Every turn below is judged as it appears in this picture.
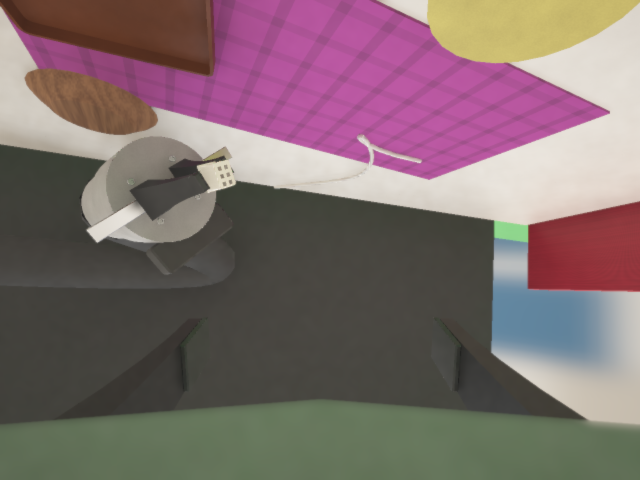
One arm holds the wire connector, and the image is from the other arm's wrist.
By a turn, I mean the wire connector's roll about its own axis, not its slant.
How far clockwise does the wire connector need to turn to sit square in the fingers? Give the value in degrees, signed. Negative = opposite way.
-15
